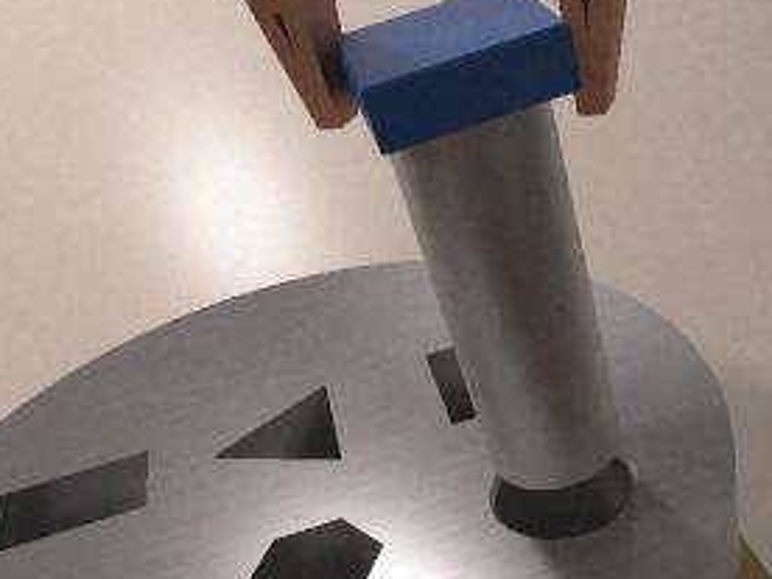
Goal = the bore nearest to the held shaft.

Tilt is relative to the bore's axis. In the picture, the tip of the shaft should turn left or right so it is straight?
left
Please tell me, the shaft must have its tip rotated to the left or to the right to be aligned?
To the left.
